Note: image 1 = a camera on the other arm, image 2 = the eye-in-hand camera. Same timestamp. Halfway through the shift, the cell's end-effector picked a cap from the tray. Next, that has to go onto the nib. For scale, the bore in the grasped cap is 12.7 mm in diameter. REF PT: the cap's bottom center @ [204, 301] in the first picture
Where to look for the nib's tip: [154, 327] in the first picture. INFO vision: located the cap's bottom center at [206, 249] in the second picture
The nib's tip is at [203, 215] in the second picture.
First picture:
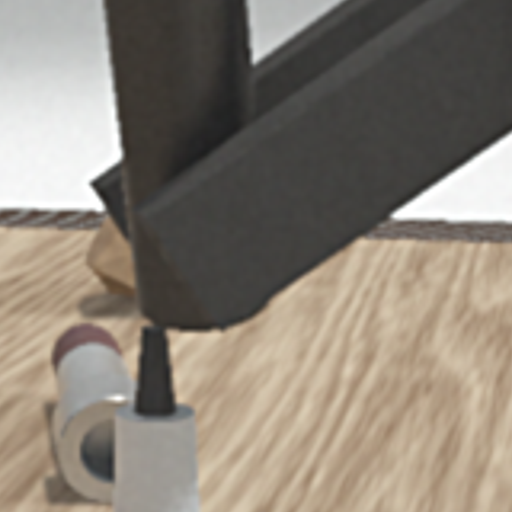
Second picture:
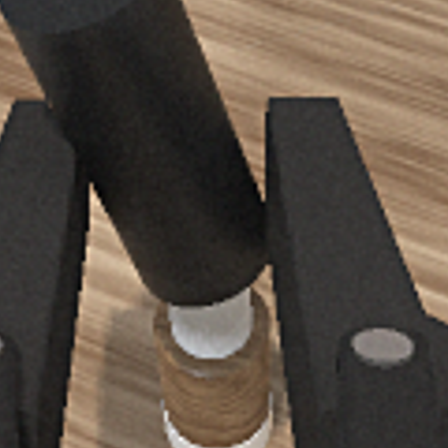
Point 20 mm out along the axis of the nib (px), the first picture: [151, 168]
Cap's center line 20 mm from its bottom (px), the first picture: [189, 155]
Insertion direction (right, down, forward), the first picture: [0.03, 0.98, 0.21]
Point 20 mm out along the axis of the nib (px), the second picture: [196, 119]
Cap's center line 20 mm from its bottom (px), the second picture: [154, 137]
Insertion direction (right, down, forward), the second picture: [0.05, 0.63, 0.78]
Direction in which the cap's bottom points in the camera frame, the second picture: [0.29, 0.70, 0.65]
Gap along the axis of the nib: 3 mm
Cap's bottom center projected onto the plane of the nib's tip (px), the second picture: [207, 262]
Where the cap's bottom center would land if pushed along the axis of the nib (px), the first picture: [204, 323]
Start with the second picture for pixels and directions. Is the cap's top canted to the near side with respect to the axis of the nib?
No
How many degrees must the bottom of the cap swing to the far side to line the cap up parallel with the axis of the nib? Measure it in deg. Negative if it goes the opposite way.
8.8
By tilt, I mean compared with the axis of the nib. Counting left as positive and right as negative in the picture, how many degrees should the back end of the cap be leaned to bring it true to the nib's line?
-13.5°
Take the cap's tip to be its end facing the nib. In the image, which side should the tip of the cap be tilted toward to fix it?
Left
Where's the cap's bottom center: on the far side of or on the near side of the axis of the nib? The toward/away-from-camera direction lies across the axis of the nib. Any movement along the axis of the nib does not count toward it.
Near side
